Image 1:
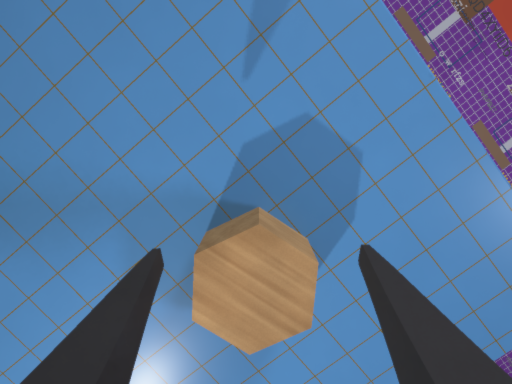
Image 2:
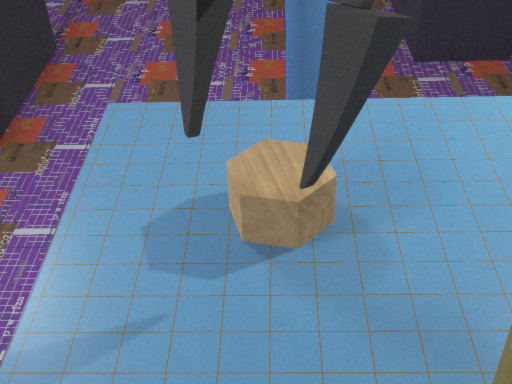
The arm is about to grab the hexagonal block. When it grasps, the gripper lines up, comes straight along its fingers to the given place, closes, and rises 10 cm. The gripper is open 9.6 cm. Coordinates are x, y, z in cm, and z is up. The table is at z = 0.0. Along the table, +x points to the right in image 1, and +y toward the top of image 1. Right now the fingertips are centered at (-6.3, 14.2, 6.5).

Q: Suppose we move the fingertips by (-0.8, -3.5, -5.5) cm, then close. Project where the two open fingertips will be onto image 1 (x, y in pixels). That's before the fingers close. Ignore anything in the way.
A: (176, 274) and (319, 272)

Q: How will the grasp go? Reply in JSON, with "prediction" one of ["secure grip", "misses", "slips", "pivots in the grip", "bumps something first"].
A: {"prediction": "secure grip"}

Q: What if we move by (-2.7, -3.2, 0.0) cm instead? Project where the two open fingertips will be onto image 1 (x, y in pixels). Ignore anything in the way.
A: (111, 315) and (301, 312)
